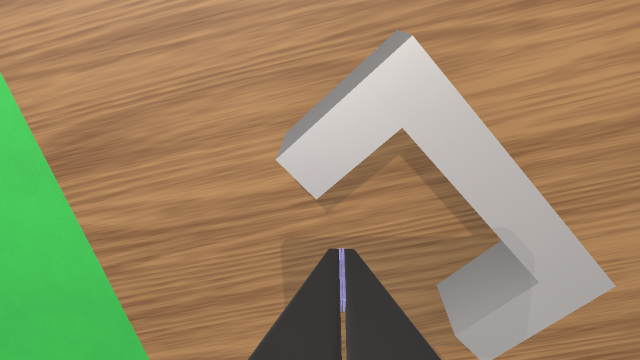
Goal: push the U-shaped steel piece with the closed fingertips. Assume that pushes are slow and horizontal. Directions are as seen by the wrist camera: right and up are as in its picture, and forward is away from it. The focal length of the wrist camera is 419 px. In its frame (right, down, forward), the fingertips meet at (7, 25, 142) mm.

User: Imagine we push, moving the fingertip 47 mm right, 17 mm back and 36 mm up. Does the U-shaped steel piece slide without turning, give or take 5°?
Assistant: No.

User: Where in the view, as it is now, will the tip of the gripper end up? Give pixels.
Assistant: (501, 141)

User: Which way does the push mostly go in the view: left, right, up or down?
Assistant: right

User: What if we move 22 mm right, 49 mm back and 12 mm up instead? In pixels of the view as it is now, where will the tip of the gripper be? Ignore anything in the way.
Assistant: (451, 236)

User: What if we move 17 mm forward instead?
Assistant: (339, 245)

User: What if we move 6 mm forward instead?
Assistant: (340, 250)

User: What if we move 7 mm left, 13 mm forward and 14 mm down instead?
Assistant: (319, 283)

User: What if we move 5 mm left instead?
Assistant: (325, 253)
